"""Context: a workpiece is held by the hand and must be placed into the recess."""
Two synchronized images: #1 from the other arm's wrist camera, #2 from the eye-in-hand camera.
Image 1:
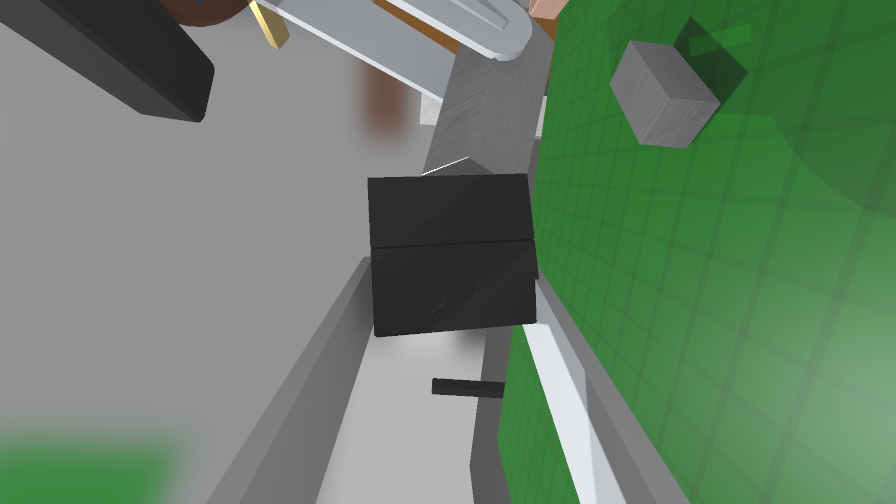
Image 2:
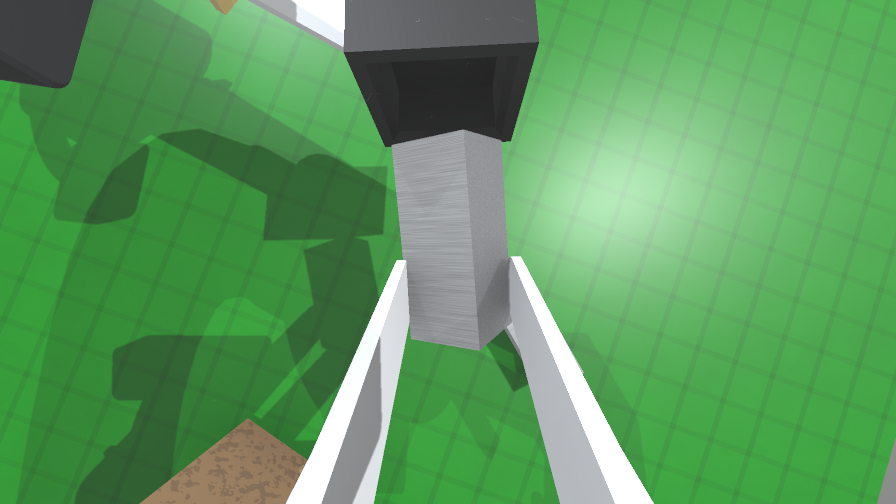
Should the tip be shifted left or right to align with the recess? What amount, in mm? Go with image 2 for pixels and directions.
1 mm left
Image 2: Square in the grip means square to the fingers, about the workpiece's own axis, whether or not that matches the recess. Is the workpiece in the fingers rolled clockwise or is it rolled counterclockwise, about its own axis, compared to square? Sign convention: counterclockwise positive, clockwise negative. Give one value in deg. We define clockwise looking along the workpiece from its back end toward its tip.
31
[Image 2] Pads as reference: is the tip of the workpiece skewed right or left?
left
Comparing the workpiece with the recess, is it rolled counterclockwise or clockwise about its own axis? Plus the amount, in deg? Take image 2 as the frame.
31° counterclockwise
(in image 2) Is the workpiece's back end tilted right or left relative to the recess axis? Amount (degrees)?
3° right
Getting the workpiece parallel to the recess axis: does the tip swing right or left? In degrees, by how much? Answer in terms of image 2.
3° right
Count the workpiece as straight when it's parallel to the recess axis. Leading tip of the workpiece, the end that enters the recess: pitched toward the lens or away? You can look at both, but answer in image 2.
Toward the lens
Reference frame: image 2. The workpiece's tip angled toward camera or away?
toward
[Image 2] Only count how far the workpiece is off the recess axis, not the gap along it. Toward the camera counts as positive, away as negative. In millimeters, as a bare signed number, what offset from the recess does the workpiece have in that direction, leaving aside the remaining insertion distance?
-10
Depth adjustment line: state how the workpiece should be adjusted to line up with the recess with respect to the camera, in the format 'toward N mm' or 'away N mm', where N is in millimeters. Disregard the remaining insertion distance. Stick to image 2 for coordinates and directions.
toward 10 mm
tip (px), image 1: (471,183)
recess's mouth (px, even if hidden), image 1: (441,199)
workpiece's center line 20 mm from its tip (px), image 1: (484,128)
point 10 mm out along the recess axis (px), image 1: (438,168)
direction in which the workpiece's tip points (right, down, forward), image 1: [-0.24, 0.95, -0.22]
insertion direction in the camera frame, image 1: [0.08, 0.99, -0.14]
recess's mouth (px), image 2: (444,106)
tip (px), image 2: (448,142)
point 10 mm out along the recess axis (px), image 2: (445,141)
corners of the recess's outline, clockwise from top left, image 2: (375,69), (508,62), (495,133), (398,137)
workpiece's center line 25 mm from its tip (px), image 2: (455,228)
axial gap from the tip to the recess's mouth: 5 mm
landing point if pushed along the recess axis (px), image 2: (447,126)
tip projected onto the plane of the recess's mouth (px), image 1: (472,198)
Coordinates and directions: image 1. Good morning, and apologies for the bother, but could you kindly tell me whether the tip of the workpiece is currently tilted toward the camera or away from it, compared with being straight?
Toward
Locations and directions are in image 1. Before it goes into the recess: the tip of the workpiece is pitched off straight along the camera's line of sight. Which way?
Toward the lens
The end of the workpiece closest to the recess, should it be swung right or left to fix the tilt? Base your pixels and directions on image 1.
It should be swung right.
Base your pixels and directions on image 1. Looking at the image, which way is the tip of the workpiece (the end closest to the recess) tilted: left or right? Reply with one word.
left
